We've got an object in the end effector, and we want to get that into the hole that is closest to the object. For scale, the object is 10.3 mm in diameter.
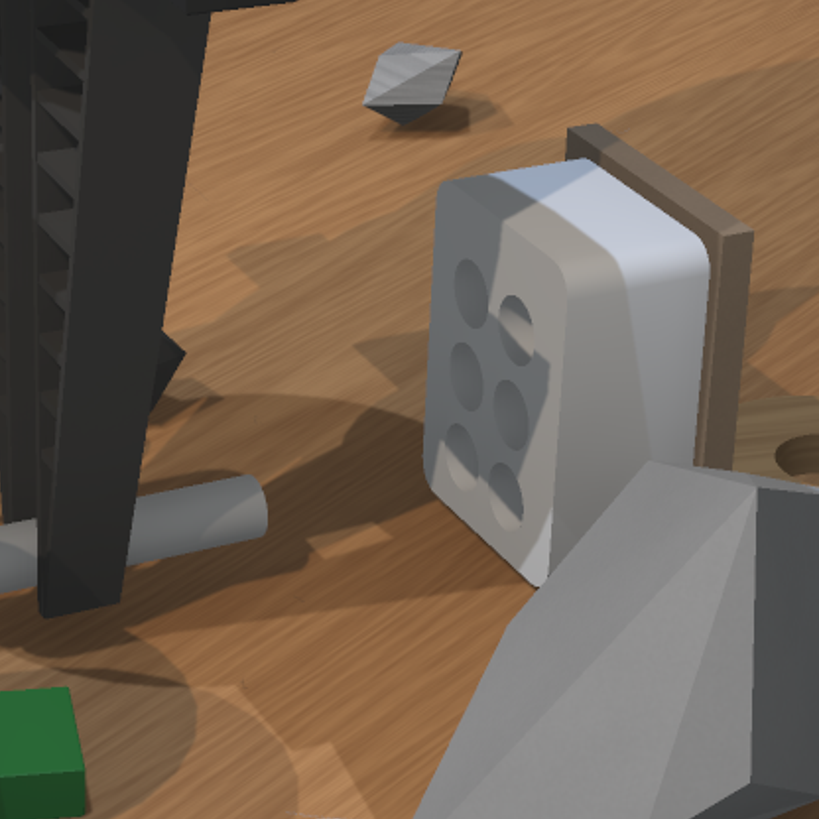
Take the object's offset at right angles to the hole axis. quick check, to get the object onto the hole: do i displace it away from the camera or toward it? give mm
away from the camera, 1 mm

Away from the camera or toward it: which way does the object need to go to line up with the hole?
away

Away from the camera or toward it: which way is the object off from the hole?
toward

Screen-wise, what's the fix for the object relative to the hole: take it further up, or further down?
Take it further up on the screen.

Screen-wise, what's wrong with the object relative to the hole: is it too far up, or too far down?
It's too far down on the screen.

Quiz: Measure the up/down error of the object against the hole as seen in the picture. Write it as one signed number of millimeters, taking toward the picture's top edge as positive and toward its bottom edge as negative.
-1 mm
